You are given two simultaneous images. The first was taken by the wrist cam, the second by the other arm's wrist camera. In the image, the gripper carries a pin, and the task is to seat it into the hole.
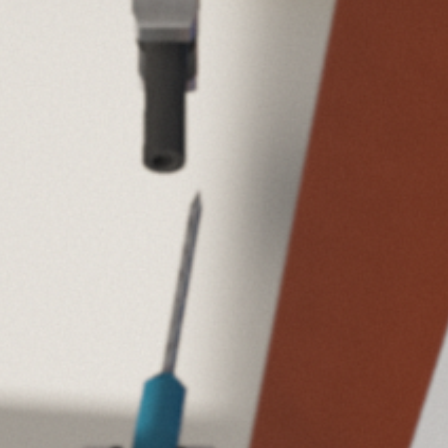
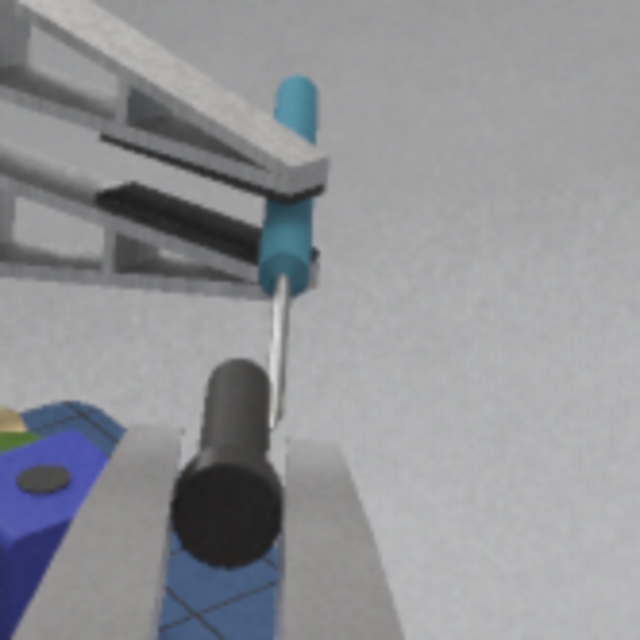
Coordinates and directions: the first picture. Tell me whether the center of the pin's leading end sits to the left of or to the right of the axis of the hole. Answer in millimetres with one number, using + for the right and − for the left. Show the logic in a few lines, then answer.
Tip at [198, 190], hole at [164, 162]
Gap along the axis ≈ 2.4 mm
Pushed straight in, it lands at [198, 176]
Its miss has a component of 35.0 px to the right
Scale that way ≈ 6.96 px/mm
Offset = 35.0 / 6.96 = 5.0 mm
Answer: 5.0
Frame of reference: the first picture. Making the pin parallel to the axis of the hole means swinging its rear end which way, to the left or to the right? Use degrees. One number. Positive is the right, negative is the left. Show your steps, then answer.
Tip at [198, 190]
30 mm back along its center line: [166, 381]
If it were straight, that would be at [197, 383]
The difference has a component of 31.8 px to the left
At about 7.51 px/mm, that's 31.8 / 7.51 = 4.2 mm
Its rear end leans asin(4.2 / 30) = 8° that way, so its tip points to the right
Answer: 8
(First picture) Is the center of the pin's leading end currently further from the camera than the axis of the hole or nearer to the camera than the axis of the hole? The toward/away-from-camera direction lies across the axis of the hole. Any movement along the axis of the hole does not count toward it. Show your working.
The first picture: tip at [198, 190], hole at [164, 162]
The second picture: tip at [272, 431], hole at [239, 389]
Let g be the gap along the axis, d the offset away from the first picture's camera, and s the offset to the right in the first picture
s ≈ 5.0 mm
In the first picture it looks 3.8 mm out along the axis: 0.84 g + 0.55 d - 0.01 s = 3.8
In the second picture it looks 3.6 mm across the axis (right is positive): 1.0 d + 0.03 s = 3.6
Solving: g = 2.3 mm, d = 3.4 mm
Answer: Further
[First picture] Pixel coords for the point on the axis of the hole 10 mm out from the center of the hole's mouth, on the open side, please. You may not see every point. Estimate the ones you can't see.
[162, 223]
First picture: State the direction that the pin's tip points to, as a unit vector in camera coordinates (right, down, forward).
[0.14, -0.90, 0.41]
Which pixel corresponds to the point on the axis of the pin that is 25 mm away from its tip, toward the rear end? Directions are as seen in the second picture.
[281, 301]
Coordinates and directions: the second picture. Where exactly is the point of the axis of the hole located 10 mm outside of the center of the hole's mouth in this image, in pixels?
[243, 348]
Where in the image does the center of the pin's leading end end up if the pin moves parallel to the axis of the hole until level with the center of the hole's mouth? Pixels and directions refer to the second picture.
[271, 442]
